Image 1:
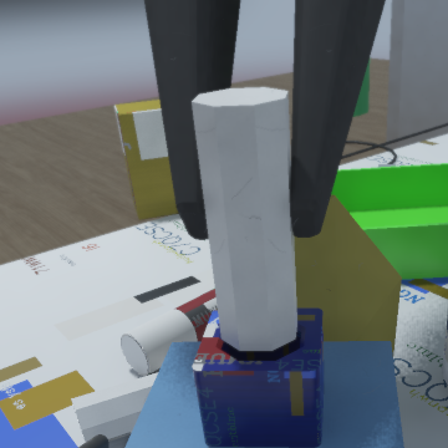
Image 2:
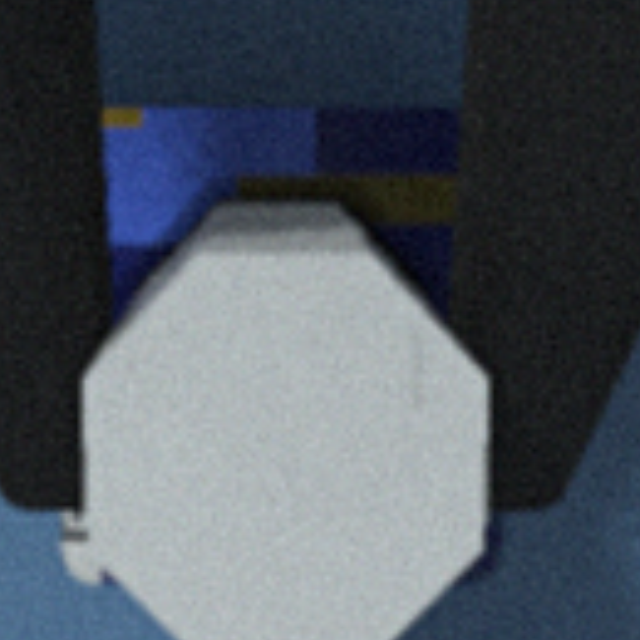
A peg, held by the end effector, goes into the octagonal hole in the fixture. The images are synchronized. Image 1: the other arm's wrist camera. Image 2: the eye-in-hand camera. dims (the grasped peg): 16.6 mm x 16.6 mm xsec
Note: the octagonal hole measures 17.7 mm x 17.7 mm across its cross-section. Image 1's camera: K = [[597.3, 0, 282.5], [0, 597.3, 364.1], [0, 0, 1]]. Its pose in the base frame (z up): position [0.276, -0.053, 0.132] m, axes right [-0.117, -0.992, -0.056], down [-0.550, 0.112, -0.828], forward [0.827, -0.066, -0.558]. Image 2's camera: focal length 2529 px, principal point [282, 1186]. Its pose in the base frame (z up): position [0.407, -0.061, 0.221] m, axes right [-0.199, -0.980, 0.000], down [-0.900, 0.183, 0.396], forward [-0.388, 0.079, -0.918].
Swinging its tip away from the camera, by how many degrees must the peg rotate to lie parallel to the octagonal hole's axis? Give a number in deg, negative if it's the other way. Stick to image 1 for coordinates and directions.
-0.1
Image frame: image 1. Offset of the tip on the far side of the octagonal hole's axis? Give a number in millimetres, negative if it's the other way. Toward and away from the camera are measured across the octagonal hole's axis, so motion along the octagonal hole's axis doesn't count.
0.2
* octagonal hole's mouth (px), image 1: [261, 337]
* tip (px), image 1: [260, 331]
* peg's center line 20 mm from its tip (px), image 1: [253, 248]
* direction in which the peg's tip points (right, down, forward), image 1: [0.05, 0.83, 0.56]
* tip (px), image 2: [278, 355]
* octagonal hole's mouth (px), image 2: [282, 354]
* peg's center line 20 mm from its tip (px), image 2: [281, 391]
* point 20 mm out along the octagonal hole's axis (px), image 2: [283, 390]
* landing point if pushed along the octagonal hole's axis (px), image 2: [278, 352]
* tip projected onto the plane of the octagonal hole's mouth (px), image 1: [260, 336]
